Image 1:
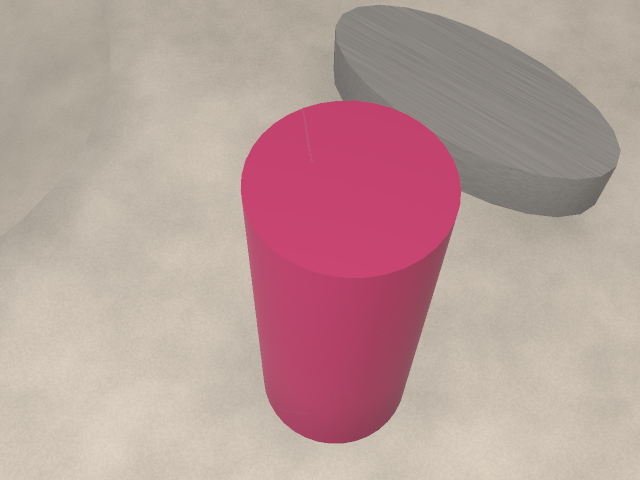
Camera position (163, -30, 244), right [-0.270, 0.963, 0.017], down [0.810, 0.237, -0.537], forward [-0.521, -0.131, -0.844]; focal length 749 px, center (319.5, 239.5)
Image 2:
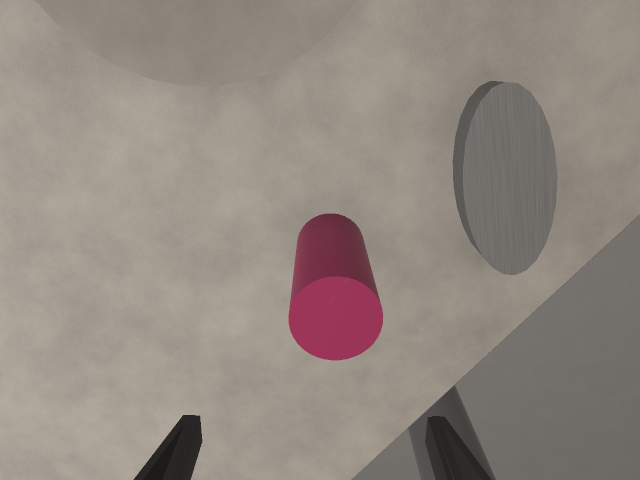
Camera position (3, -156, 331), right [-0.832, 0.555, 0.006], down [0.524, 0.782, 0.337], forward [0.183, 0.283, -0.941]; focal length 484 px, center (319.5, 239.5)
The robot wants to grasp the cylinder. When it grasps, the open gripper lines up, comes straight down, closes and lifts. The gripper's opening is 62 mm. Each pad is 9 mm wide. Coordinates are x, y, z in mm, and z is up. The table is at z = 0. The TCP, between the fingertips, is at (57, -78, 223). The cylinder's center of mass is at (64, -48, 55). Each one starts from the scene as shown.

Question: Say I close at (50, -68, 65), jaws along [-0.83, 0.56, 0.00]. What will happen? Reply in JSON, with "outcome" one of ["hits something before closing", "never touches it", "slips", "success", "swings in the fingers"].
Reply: {"outcome": "slips"}

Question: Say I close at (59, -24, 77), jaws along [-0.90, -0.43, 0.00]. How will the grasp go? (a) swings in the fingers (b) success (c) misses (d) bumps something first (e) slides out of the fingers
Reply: e

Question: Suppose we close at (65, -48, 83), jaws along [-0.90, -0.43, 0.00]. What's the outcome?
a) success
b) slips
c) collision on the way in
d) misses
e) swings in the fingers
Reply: a

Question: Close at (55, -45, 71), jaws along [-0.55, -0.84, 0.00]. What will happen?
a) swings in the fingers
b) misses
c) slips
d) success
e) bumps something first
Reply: d

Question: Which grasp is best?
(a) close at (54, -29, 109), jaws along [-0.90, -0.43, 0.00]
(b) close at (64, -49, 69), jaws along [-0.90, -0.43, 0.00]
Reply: (b)

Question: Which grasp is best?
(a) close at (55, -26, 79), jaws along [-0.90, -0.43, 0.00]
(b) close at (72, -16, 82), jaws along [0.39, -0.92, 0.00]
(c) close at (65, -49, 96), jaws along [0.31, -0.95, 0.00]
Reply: (c)

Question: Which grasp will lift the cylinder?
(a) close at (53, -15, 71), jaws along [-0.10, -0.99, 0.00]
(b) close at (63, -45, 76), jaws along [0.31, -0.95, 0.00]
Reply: (b)

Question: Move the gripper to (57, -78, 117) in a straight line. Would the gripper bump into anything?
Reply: No
